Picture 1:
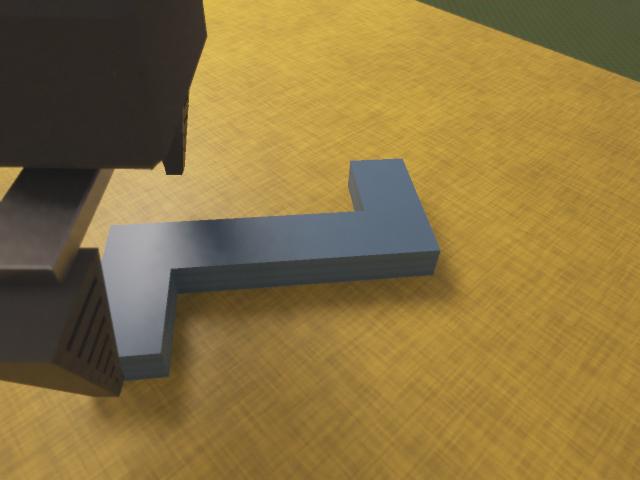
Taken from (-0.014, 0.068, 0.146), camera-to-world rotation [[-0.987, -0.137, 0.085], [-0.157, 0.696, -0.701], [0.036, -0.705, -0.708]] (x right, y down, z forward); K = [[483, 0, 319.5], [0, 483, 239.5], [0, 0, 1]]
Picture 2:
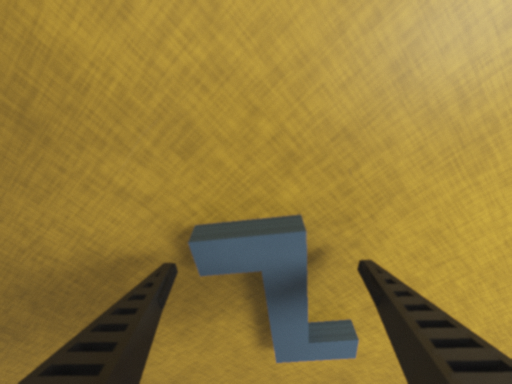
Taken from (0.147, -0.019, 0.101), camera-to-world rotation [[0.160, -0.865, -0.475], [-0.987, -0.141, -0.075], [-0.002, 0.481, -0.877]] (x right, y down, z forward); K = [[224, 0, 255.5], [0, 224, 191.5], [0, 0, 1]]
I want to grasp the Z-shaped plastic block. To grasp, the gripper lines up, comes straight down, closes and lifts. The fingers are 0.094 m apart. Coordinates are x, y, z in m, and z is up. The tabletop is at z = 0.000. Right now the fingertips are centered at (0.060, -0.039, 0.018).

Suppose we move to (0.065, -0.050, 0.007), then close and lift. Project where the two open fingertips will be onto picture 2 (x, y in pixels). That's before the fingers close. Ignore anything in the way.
(203, 247) and (373, 244)

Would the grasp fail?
Yes.

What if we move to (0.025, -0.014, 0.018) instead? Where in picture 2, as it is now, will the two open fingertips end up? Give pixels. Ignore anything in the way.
(135, 303) and (295, 301)

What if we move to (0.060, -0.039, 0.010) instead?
(181, 256) and (352, 253)
